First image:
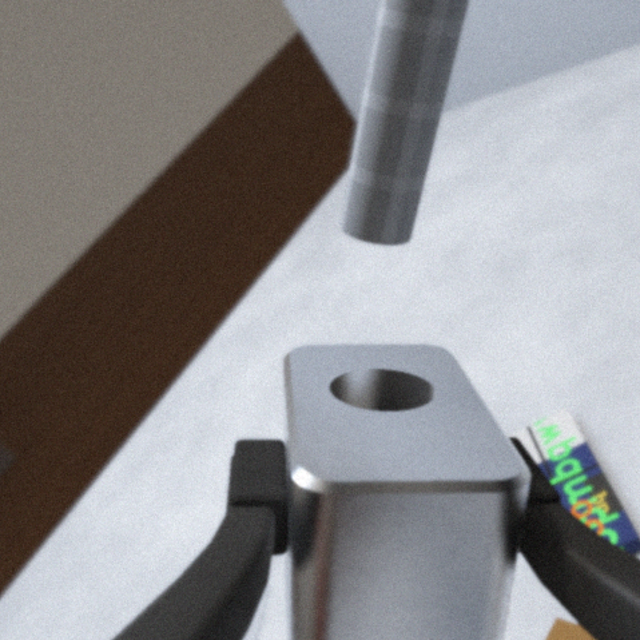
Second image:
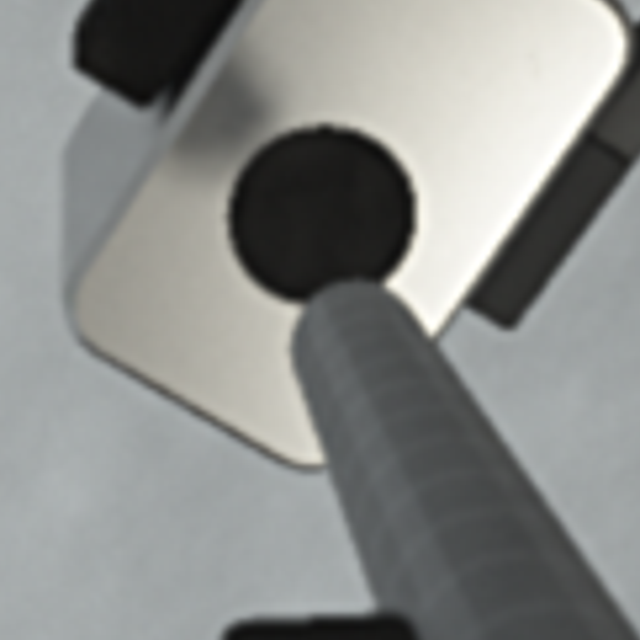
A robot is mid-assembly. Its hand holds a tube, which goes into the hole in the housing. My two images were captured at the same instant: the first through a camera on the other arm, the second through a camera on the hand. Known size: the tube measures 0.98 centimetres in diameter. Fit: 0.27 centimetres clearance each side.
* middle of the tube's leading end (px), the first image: x=375, y=231
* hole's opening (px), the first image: x=382, y=388
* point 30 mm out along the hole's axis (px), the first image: x=395, y=173
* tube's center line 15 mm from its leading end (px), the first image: x=400, y=115
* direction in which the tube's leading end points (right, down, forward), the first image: [-0.13, 0.83, 0.55]
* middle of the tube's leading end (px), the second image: x=357, y=349
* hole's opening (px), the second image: x=322, y=217
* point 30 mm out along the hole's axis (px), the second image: x=361, y=351
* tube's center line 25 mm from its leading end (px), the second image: x=388, y=410
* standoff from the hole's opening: 22.3 mm
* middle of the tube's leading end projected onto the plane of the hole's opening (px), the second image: x=329, y=250
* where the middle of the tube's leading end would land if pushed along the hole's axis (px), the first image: x=366, y=383
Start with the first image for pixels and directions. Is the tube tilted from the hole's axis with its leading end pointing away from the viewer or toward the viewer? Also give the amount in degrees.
8° away
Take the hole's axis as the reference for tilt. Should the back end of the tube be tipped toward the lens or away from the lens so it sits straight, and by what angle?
Away from the lens, 8°
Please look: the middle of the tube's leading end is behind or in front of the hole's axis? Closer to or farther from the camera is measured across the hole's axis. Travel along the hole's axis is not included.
behind
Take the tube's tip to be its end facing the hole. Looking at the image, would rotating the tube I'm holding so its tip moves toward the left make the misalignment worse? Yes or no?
Yes
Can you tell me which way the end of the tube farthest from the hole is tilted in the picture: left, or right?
Right
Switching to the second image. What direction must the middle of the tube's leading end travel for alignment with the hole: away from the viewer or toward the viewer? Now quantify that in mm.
2.7 mm toward
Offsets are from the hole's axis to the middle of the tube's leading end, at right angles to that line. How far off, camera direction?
2.7 mm too far from the camera.
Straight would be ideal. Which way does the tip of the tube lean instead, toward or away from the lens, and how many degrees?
Away from the lens, 12°
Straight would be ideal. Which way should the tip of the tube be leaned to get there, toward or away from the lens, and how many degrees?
Toward the lens, 12°
